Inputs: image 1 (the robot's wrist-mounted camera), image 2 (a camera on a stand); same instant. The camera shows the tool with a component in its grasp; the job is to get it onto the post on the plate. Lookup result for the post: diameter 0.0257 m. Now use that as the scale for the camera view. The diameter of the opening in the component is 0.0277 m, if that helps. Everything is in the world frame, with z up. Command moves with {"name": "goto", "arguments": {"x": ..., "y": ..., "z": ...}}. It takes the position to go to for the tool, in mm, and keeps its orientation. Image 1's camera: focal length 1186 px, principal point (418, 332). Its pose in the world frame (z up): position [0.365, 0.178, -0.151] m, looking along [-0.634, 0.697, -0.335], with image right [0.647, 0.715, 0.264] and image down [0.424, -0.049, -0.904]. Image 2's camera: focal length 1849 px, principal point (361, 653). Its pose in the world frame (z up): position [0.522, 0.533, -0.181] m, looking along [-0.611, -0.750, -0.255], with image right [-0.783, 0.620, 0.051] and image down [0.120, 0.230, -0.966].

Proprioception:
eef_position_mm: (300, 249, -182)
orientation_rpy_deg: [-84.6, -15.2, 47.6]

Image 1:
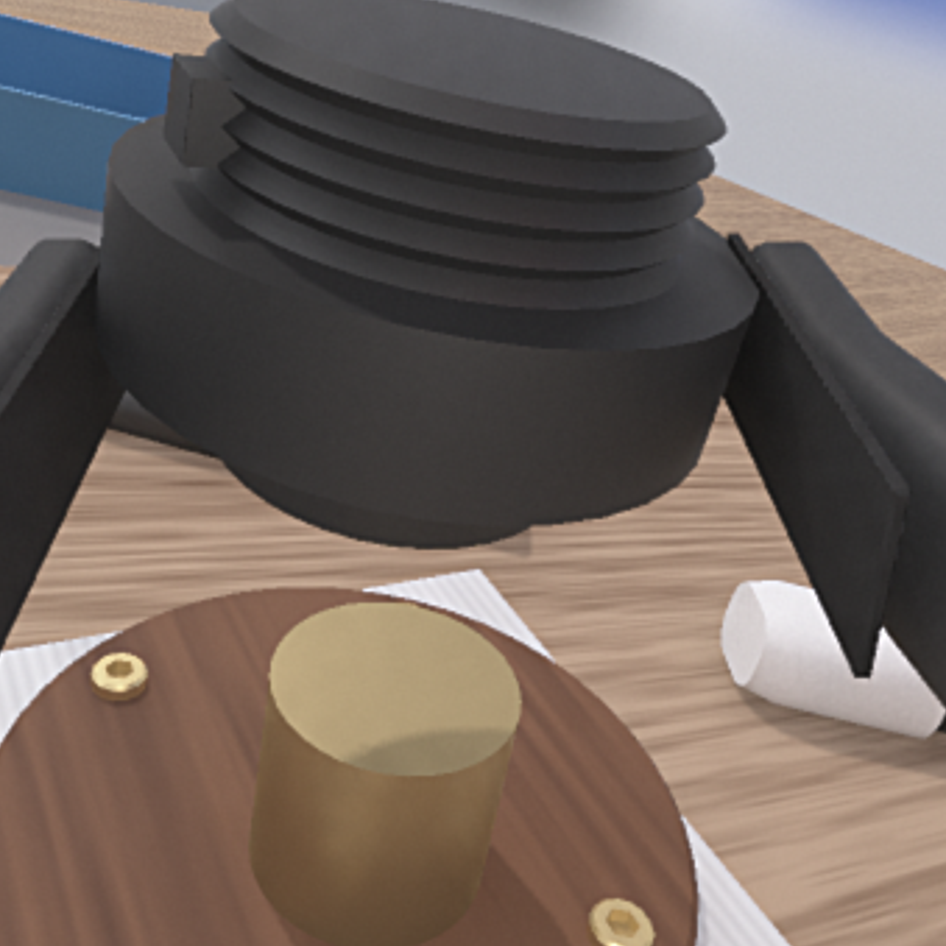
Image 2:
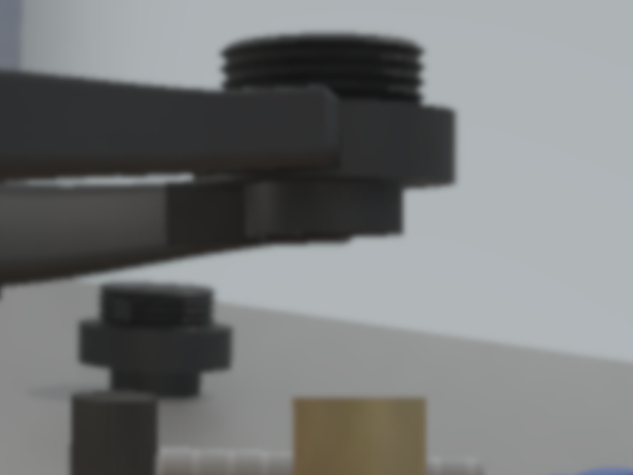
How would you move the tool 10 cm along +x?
{"name": "goto", "arguments": {"x": 400, "y": 249, "z": -182}}
